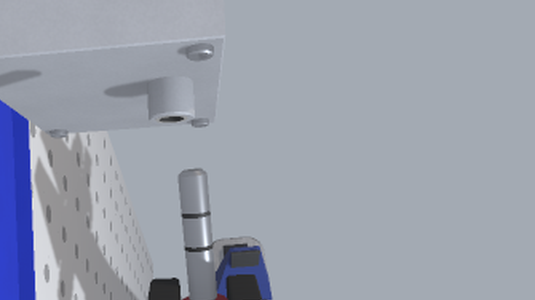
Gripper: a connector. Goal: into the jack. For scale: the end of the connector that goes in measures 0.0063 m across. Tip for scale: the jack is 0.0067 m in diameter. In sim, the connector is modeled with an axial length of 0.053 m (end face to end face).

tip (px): [191, 170]
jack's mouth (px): [171, 119]
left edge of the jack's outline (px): [159, 120]
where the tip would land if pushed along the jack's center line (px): [187, 86]
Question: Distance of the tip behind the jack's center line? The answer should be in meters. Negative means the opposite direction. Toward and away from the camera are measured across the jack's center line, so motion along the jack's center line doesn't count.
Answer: -0.0299
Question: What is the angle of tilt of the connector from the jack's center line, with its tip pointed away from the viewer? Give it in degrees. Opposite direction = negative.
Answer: -14.3
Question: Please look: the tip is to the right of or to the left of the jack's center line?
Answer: right
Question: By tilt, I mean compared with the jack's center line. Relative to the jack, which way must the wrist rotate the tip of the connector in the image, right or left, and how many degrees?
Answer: Right, 2.3 degrees
